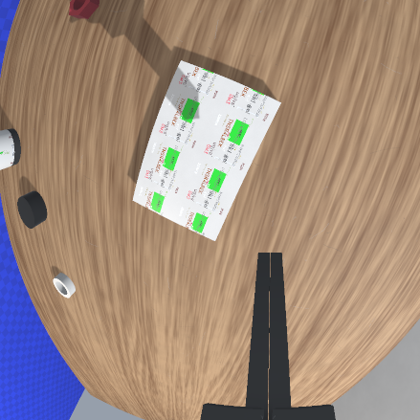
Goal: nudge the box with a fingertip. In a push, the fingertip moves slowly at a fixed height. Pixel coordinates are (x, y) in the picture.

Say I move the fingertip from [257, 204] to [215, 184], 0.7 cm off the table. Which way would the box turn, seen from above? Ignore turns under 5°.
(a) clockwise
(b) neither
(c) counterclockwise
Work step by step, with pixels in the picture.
In the picture, it goes mostly left.
The center of mass is at [199, 152].
The push's line passes below the center of mass.
Pushing left, below the center of mass, turns it clockwise.
Answer: a
